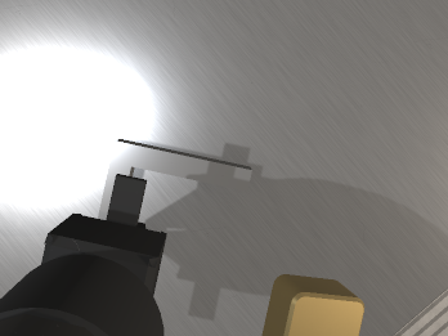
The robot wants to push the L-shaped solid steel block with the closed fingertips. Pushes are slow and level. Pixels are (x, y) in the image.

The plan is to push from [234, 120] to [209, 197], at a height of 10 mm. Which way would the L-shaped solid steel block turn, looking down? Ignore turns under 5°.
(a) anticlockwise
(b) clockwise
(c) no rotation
b
